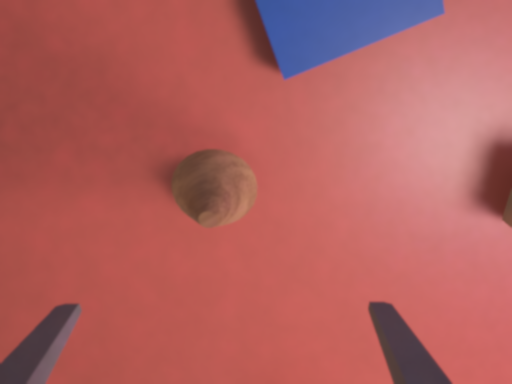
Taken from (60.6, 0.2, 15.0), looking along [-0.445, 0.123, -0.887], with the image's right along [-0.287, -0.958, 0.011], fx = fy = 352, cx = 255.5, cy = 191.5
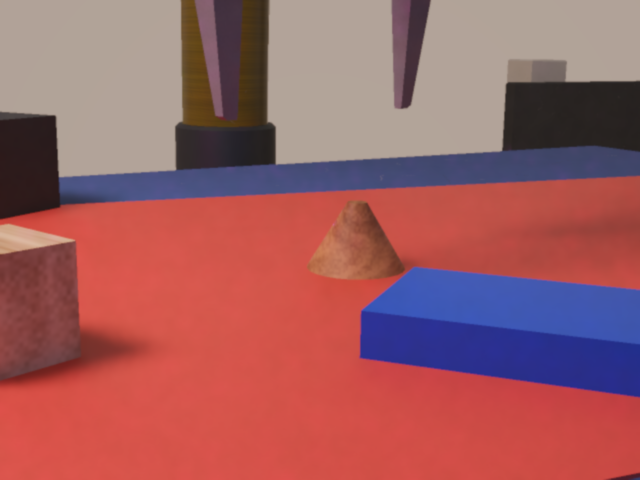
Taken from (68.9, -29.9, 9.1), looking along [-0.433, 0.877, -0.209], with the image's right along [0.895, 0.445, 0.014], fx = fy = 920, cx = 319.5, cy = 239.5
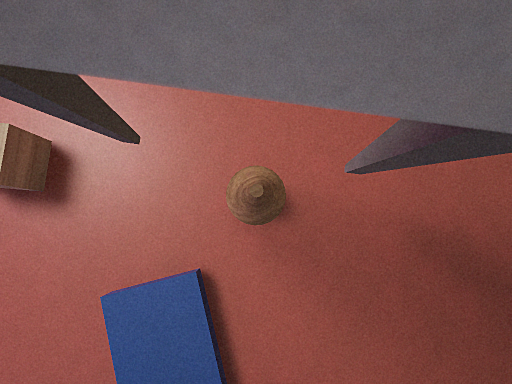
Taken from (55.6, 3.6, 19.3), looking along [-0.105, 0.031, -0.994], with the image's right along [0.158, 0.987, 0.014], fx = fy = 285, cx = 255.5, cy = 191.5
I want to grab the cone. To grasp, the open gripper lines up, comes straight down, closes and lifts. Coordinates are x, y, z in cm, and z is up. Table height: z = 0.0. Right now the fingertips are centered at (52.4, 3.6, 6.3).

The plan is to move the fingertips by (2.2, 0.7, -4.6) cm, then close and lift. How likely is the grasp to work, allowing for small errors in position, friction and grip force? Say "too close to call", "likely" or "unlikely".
unlikely
